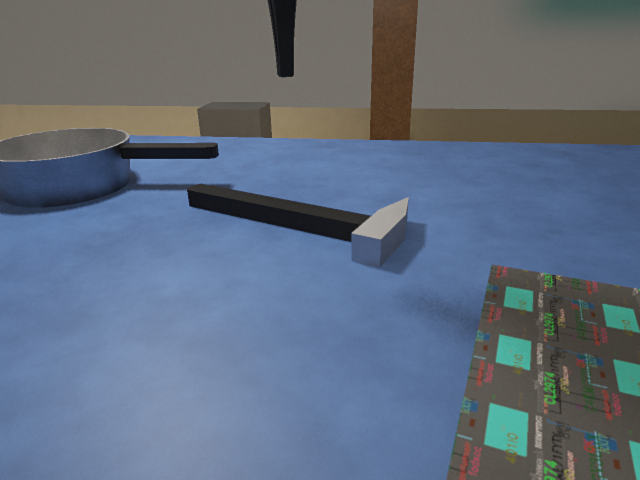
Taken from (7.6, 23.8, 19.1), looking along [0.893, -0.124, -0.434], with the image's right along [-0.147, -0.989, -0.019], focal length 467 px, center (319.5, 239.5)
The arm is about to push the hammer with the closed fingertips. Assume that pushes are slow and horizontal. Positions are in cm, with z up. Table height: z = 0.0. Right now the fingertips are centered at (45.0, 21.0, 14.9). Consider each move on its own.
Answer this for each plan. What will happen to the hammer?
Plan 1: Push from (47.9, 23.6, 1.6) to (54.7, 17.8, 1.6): It slides, and turns clockwise by about 30° (seen from above).
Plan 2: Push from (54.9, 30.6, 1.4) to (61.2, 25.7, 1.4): It slides, and turns clockwise by about 20° (seen from above).
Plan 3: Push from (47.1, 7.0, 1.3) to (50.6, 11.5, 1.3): It slides, and turns counterclockwise by about 25° (seen from above).
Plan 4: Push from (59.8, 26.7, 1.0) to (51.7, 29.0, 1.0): It slides, and turns counterclockwise by about 20° (seen from above).
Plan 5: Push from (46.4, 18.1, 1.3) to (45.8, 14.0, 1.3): It slides, and turns clockwise by about 15° (seen from above).
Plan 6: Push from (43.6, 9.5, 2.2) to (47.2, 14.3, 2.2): It slides, and turns counterclockwise by about 20° (seen from above).
